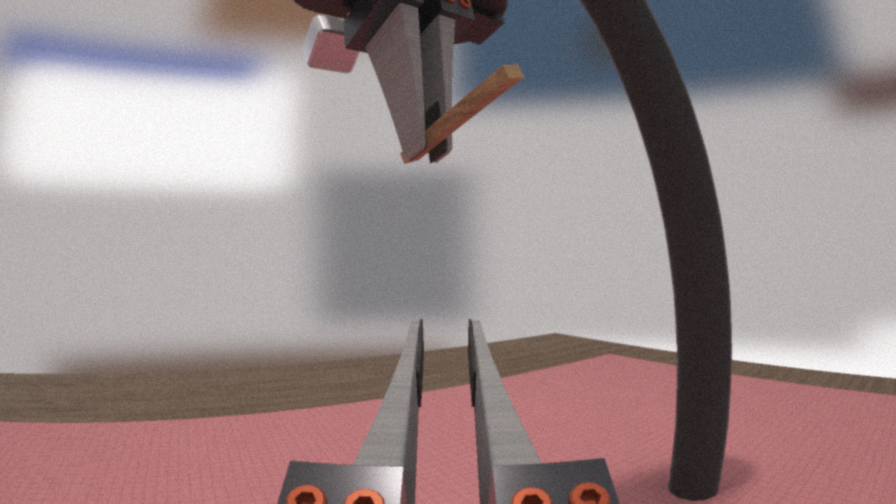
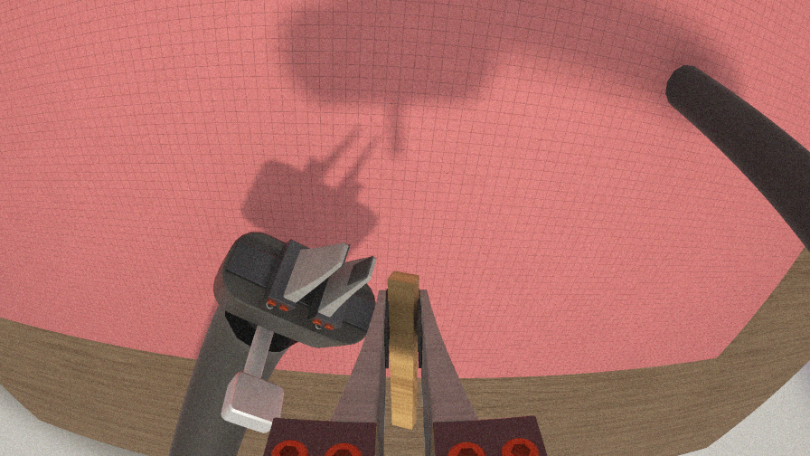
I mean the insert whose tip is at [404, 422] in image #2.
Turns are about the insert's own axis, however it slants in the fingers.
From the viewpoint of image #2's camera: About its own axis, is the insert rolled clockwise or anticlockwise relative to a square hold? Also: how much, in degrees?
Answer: Clockwise, 20°

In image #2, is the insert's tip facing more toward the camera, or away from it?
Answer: Away

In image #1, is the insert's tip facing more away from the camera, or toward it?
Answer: Toward

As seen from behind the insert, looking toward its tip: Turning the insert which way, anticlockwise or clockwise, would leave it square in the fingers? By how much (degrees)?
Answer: Anticlockwise, 20°

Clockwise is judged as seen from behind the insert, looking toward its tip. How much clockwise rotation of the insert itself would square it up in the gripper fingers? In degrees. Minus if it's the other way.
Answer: -20

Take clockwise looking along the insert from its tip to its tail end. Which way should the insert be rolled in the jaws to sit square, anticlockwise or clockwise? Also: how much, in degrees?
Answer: Clockwise, 20°
